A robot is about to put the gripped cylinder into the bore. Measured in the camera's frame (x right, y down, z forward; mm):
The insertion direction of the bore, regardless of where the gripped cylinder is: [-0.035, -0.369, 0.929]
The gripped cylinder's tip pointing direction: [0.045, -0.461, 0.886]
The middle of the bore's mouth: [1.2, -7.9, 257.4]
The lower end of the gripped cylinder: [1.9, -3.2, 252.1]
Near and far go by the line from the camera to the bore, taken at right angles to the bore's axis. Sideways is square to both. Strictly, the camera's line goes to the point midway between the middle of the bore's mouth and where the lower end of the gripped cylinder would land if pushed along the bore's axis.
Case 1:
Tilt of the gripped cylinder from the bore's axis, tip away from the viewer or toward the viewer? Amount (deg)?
Toward, 5°

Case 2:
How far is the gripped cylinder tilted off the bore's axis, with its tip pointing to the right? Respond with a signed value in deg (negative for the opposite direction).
5

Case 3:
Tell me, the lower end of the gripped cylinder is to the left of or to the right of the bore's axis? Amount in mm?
0 mm

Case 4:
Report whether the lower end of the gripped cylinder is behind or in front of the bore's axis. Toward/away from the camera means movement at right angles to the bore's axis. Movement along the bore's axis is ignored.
Behind
